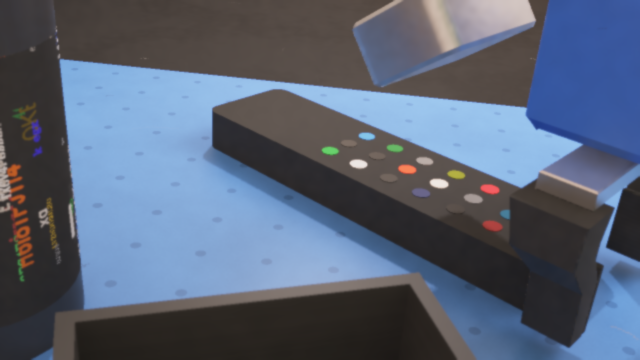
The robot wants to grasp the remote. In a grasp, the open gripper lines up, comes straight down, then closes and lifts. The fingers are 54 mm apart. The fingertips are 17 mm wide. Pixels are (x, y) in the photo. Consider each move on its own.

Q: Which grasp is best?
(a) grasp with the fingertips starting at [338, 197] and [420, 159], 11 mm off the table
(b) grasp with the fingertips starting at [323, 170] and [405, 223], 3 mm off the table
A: (a)
